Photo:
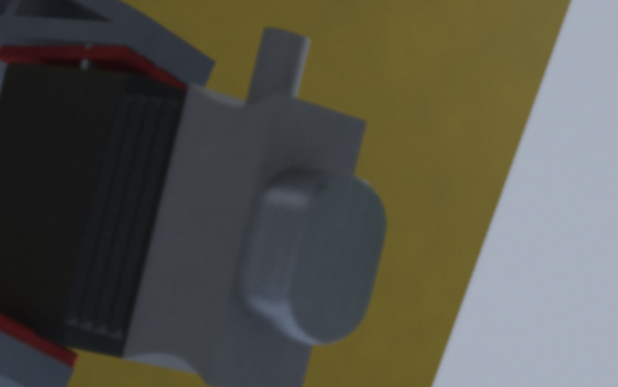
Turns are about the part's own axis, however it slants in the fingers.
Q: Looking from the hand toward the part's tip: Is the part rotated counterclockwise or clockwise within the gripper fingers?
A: Clockwise
